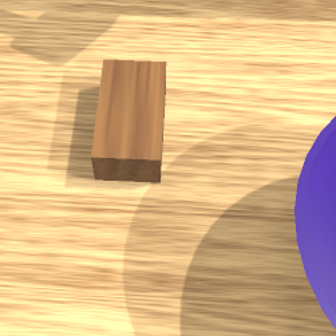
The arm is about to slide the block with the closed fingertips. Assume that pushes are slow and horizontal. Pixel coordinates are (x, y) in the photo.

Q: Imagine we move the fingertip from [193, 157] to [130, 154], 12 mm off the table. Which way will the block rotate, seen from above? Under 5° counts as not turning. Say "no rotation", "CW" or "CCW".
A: CW
